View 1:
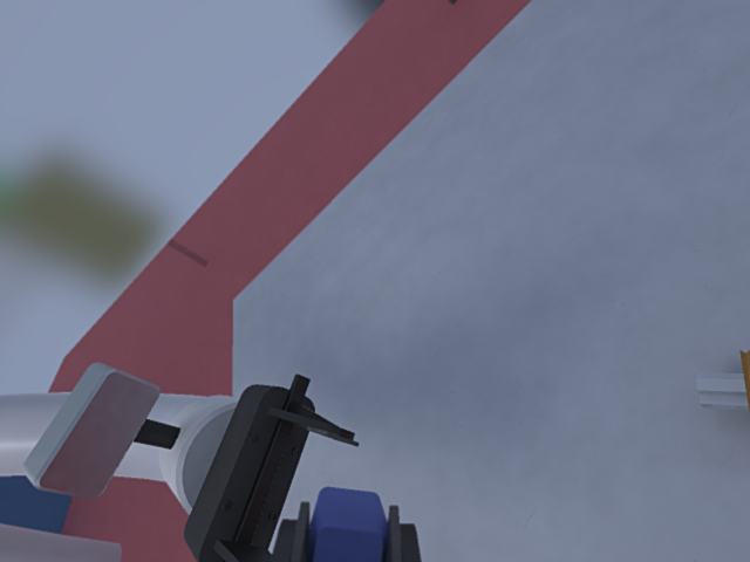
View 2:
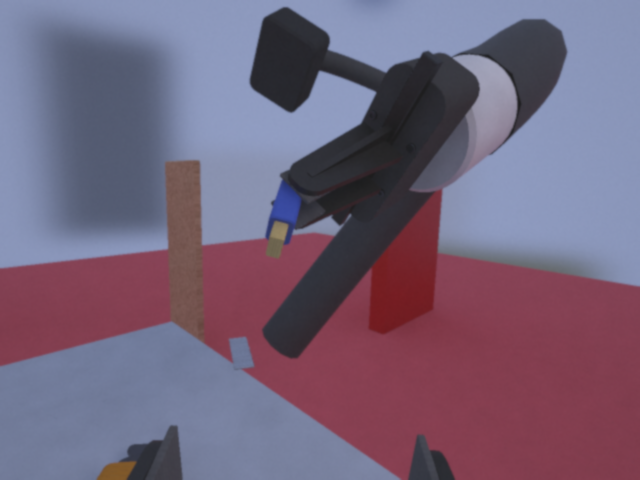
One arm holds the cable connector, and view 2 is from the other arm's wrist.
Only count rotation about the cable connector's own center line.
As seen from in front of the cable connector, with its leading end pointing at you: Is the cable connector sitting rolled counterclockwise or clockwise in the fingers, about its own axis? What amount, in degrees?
counterclockwise, 4 degrees
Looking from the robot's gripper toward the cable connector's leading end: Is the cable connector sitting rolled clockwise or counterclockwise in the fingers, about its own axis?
clockwise
